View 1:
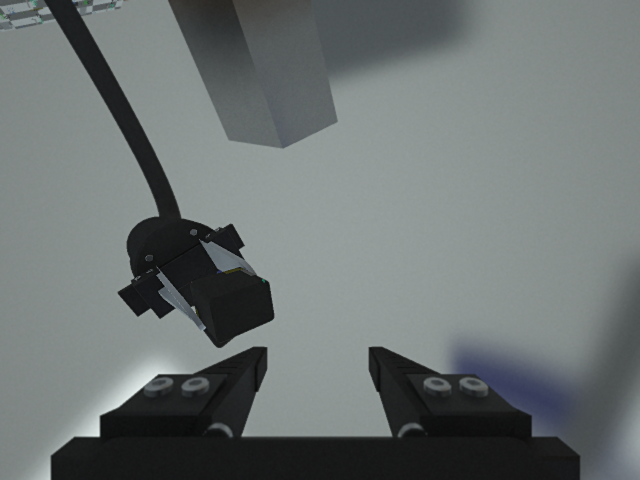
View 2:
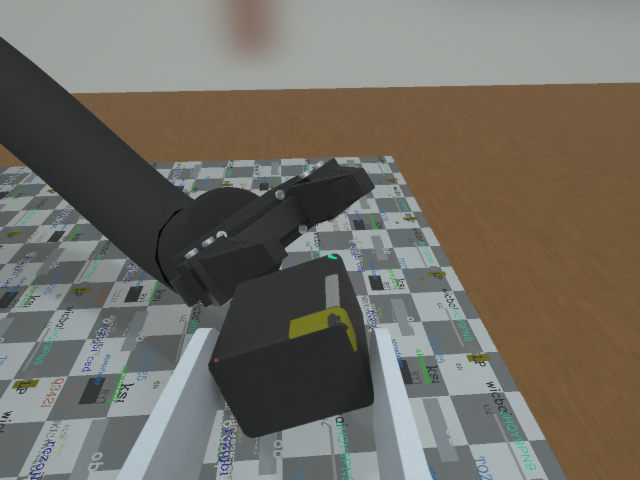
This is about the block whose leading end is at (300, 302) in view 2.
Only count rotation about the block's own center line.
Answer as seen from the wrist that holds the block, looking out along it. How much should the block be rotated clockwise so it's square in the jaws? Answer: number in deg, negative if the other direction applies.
20
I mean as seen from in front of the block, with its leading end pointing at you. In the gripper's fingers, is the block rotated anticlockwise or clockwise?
Clockwise
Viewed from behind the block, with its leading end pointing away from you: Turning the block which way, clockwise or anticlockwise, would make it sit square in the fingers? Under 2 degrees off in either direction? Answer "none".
Clockwise
